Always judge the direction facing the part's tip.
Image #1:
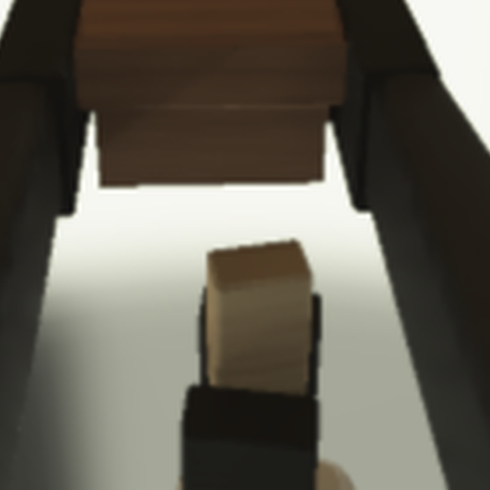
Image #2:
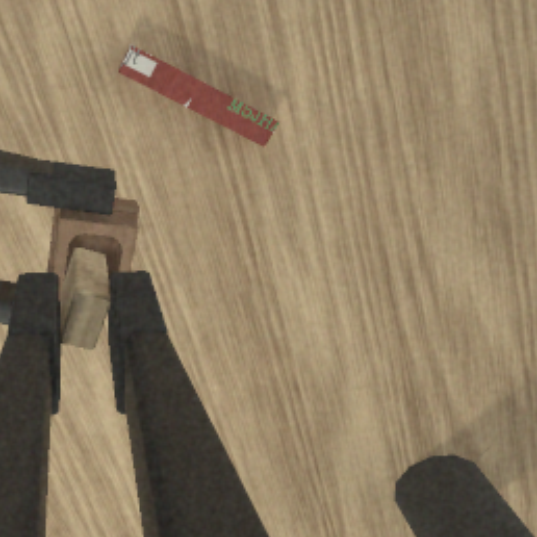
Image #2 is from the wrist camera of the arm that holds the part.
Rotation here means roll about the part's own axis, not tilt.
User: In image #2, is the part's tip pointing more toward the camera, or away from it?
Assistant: away

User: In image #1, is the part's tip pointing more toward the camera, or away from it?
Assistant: toward

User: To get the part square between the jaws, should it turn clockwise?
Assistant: yes
